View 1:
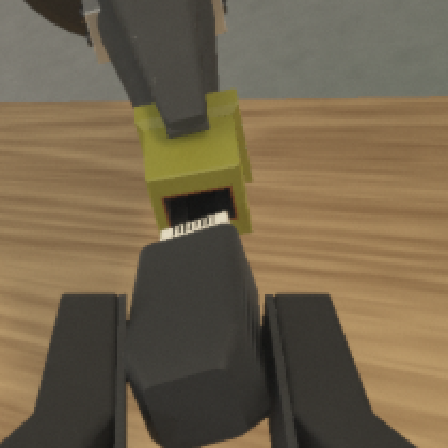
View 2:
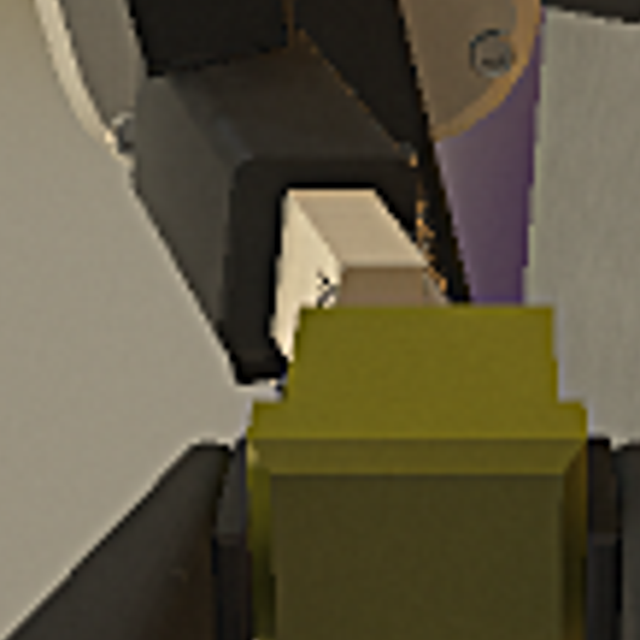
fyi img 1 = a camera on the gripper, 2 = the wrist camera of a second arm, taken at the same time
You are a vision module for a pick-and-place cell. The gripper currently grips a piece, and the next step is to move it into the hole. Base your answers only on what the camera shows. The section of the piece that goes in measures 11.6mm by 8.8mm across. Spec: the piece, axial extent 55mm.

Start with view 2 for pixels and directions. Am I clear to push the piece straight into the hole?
Not yet. Swing the piece's tail end 18° right, pivoting on its tip. Roll it 8° clockwise, as seen from its tail end. Shift the piece 4.0 mm right. Then guide it straight in.
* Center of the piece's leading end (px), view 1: (199, 237)
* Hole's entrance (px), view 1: (200, 208)
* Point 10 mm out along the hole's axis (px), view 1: (203, 243)
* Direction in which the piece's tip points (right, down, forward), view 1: [0.06, -0.36, 0.93]
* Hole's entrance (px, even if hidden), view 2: (428, 423)
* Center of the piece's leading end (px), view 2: (375, 341)
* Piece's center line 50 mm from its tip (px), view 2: (217, 109)
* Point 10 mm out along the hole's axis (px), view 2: (431, 360)
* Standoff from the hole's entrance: 13.1 mm
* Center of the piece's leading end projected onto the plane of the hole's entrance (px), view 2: (367, 423)
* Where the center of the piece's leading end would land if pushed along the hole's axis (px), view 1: (195, 191)

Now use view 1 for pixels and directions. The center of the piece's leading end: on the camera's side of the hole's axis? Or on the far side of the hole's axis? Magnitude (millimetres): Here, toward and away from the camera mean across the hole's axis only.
Camera's side, 4.0 mm

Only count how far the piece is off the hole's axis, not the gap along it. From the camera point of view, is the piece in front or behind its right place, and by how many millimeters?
In front, 4.0 mm

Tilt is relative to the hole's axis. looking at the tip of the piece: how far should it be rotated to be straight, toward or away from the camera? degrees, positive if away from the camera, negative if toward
-18°

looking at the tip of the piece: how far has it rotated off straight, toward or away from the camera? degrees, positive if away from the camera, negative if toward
+18°

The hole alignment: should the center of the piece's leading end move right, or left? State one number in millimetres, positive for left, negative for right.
-0.5

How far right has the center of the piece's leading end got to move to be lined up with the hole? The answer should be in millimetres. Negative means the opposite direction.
0.5
